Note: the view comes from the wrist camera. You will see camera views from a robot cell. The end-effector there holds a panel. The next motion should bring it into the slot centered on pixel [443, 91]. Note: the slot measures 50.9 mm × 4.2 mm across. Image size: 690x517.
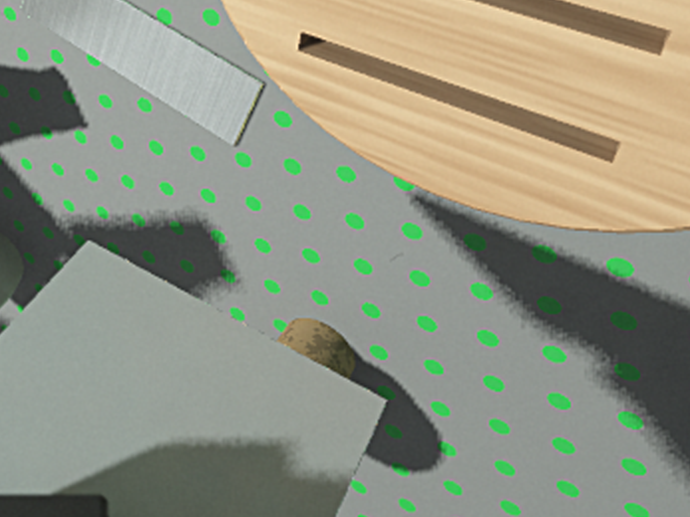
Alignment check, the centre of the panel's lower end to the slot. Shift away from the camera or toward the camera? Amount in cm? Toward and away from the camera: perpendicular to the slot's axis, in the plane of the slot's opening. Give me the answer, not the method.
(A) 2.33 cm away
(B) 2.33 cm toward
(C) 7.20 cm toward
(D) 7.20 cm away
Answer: B
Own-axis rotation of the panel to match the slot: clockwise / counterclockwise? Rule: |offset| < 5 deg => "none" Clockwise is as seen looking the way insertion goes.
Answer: none
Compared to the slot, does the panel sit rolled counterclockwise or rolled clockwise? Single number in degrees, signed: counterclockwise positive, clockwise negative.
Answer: 0
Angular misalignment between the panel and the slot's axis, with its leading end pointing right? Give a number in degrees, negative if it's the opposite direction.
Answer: -1
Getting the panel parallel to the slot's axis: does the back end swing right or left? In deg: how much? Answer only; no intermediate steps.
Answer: left, 1 deg
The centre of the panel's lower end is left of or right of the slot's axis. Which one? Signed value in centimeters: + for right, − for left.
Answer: -0.86
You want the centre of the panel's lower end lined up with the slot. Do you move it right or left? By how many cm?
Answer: right, 0.86 cm
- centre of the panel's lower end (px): (223, 316)
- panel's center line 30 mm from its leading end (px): (116, 471)
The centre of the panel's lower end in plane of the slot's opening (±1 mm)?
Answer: no
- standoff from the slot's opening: 4.73 cm
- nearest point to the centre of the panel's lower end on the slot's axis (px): (337, 265)
